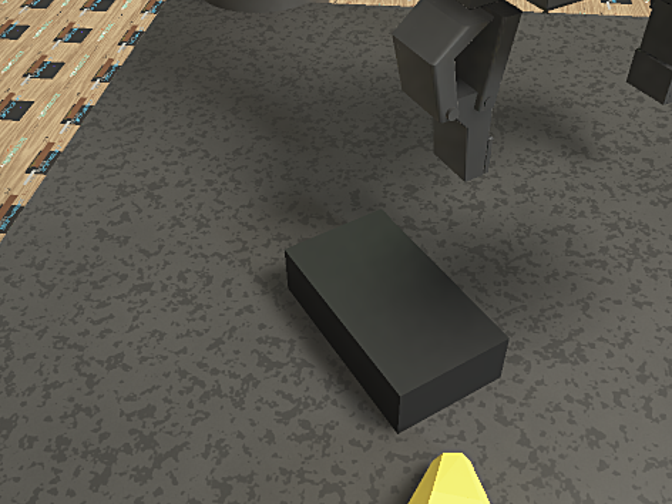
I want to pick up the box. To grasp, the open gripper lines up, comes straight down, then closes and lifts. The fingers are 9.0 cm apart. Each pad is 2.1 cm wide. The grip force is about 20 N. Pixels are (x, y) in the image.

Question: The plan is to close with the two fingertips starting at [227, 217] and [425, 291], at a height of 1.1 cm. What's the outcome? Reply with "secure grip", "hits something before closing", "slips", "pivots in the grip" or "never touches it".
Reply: hits something before closing
